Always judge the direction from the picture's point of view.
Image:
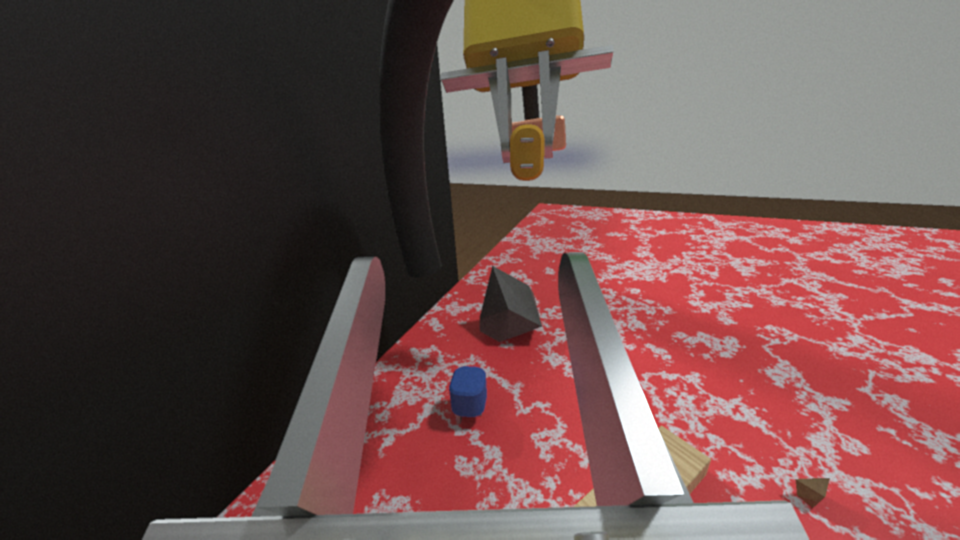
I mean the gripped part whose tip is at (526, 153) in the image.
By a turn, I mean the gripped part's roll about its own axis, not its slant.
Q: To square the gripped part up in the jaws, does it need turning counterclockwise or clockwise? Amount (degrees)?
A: 4° counterclockwise
